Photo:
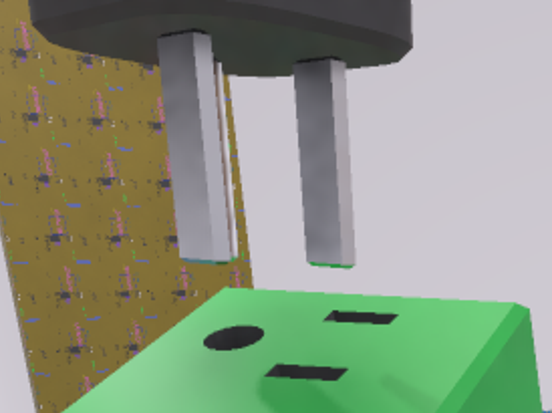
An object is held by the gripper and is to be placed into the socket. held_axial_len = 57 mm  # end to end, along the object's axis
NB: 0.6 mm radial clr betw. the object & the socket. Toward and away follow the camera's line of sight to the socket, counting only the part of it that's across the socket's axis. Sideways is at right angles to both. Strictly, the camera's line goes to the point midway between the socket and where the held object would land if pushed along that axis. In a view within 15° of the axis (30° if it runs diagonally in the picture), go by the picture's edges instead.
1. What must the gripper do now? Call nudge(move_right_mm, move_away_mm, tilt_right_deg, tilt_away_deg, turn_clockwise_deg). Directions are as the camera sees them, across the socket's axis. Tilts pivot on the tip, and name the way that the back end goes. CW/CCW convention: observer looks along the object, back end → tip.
nudge(1.9, -2.1, -12, -18, -30)

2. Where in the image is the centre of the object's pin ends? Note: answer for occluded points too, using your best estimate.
(243, 263)

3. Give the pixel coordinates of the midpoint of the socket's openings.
(287, 340)

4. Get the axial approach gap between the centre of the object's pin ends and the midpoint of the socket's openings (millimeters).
7.6 mm

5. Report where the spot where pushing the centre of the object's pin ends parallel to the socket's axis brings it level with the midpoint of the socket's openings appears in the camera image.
(265, 336)
